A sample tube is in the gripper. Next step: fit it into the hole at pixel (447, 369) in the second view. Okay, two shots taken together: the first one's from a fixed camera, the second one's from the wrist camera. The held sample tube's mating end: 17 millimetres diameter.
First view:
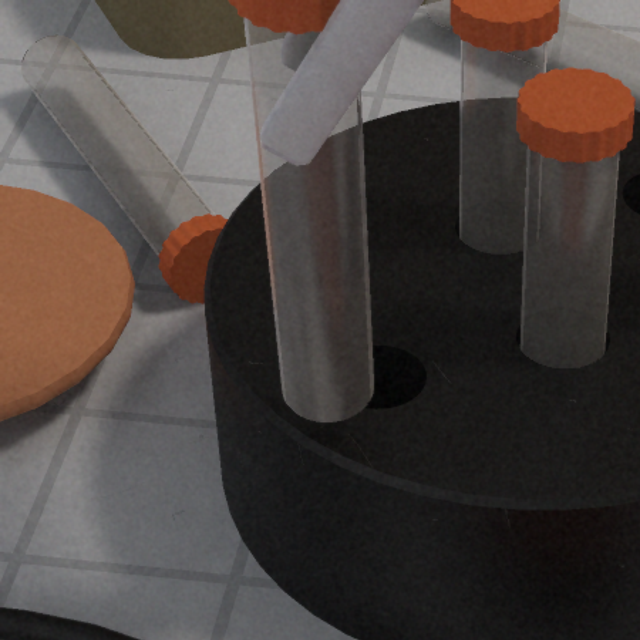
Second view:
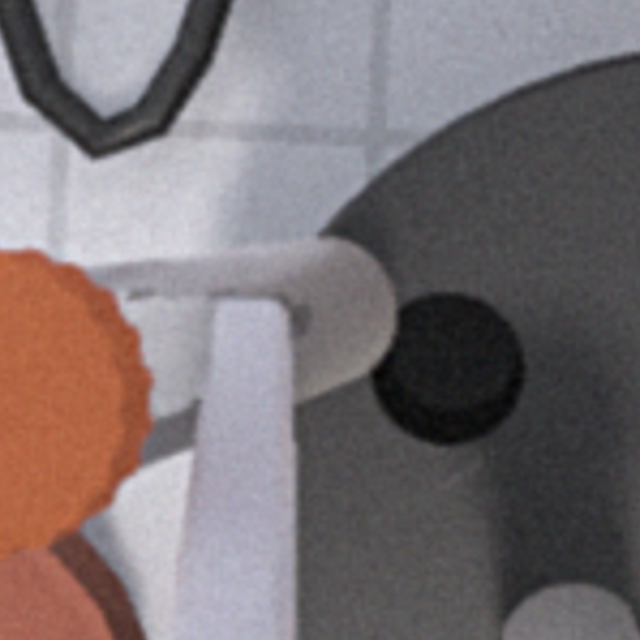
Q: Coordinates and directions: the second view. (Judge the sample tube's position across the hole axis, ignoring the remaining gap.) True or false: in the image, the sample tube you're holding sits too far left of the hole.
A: True
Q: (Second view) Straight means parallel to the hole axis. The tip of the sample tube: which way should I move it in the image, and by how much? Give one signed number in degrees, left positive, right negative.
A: 9°
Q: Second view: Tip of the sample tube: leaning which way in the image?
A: Right
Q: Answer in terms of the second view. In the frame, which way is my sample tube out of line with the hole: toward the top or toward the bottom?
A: top
